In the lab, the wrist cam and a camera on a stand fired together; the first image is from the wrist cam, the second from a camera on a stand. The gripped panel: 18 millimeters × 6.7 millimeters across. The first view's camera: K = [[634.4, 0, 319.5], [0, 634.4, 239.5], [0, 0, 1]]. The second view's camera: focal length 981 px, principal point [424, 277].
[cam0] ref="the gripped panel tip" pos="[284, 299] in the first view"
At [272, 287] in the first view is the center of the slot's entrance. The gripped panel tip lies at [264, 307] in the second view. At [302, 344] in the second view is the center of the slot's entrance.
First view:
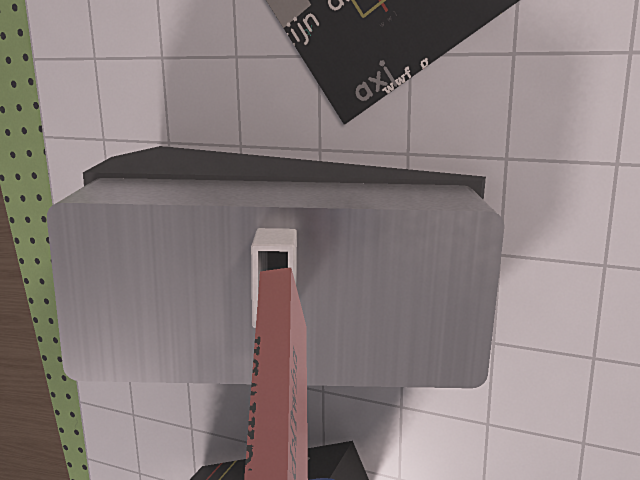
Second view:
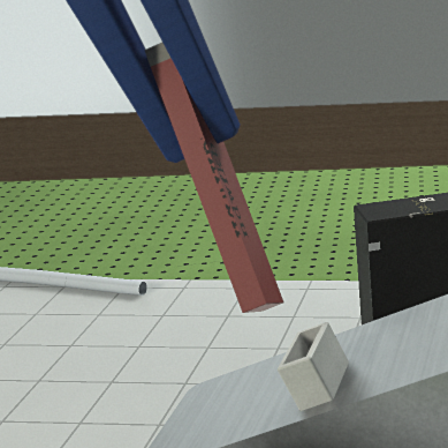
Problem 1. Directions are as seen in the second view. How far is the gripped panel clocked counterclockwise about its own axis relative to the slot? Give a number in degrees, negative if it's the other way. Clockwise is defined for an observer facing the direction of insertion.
10.7
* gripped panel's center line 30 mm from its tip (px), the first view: [280, 416]
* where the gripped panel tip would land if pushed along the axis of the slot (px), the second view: [289, 353]
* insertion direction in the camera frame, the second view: [0.41, 0.85, 0.32]
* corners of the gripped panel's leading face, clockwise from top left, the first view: [259, 270], [291, 266], [306, 325], [277, 329]
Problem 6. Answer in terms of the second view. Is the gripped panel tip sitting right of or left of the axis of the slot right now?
left
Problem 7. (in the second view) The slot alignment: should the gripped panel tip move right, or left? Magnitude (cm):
right, 0.44 cm
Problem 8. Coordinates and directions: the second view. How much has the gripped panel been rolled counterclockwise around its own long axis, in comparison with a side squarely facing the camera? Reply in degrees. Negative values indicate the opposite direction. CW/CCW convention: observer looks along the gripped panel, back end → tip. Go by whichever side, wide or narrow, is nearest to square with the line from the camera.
-15.0
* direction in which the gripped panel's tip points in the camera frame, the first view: [-0.02, -0.63, 0.78]
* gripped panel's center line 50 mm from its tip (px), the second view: [198, 132]
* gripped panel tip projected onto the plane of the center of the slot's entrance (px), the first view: [287, 276]
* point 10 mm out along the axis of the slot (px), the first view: [269, 303]
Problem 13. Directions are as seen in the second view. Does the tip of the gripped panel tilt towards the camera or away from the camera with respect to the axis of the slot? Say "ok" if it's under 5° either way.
towards
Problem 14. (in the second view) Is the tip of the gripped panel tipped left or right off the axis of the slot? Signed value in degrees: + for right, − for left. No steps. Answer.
-7.8
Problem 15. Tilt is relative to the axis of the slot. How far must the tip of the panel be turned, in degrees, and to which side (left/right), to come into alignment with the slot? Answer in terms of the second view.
7.8 degrees, right
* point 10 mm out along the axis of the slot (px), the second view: [286, 313]
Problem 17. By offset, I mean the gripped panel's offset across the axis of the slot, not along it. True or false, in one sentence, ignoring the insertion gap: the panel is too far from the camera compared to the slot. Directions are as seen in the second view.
False, it is not too far from the camera.
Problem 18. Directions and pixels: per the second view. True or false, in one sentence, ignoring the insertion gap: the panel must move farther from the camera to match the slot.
True, it must move farther from the camera.
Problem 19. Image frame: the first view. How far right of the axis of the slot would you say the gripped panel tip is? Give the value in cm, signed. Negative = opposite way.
0.29
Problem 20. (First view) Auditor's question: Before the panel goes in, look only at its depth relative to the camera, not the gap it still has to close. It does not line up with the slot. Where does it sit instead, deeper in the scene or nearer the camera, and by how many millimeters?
Nearer the camera, 3.5 mm
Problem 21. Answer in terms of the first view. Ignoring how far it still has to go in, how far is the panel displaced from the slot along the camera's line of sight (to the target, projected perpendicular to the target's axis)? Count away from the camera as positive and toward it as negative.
-3.5 mm
